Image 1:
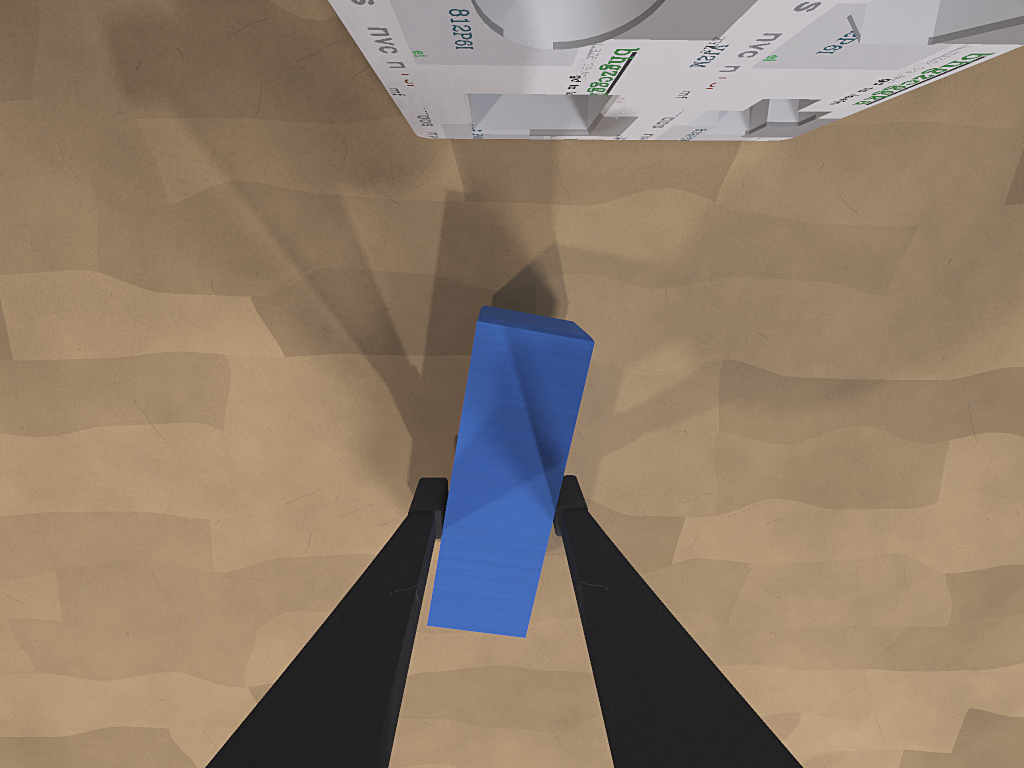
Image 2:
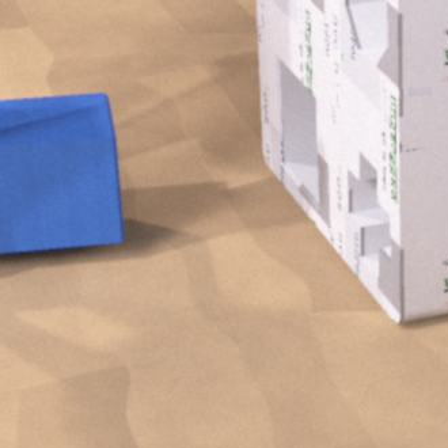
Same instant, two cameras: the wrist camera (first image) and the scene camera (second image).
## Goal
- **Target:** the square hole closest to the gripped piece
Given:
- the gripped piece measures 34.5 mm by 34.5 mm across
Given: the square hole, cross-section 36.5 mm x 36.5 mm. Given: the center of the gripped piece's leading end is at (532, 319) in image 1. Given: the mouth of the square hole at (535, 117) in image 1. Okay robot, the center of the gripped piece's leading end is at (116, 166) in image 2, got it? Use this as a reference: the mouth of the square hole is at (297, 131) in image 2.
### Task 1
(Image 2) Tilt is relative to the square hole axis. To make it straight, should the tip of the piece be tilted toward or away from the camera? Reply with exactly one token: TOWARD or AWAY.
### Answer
AWAY

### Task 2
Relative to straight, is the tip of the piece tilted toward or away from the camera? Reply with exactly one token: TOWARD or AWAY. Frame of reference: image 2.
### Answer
TOWARD

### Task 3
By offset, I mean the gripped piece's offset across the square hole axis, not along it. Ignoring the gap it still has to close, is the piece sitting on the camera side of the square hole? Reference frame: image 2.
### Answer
No

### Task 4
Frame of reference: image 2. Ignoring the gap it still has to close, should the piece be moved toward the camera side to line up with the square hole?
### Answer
Yes

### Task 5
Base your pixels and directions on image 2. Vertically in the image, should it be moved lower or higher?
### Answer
Higher

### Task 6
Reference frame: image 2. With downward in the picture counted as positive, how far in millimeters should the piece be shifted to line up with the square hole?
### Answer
-2 mm

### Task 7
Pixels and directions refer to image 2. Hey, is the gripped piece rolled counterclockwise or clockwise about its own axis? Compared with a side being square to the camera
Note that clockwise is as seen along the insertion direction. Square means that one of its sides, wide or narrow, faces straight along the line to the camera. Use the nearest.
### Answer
clockwise

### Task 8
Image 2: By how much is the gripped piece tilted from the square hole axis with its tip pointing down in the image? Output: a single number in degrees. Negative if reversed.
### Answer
4

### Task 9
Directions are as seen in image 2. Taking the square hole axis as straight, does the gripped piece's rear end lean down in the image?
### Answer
no
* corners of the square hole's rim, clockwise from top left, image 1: (466, 94), (615, 96), (587, 134), (473, 133)
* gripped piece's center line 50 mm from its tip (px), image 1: (505, 460)
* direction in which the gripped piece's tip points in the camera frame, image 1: [0.18, -0.95, -0.26]
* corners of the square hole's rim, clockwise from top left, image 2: (276, 57), (314, 99), (318, 207), (280, 162)
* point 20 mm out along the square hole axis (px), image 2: (235, 141)
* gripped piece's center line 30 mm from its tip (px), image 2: (15, 174)
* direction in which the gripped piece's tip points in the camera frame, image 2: [0.96, -0.10, 0.24]
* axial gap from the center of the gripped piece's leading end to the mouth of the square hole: 58 mm
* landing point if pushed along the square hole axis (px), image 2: (297, 138)
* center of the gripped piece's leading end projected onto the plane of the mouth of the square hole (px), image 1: (534, 119)

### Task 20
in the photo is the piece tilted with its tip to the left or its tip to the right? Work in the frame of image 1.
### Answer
right

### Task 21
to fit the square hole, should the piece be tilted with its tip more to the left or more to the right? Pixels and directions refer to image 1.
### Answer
left

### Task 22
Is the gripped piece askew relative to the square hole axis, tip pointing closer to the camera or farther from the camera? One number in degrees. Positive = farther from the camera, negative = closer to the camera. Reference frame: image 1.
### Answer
1
